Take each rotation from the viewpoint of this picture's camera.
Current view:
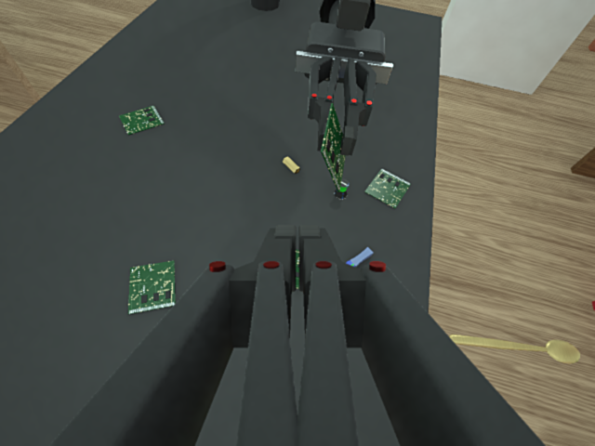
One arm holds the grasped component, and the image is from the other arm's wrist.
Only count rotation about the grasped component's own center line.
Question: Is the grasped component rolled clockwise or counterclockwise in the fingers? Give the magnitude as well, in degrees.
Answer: 25.3° counterclockwise
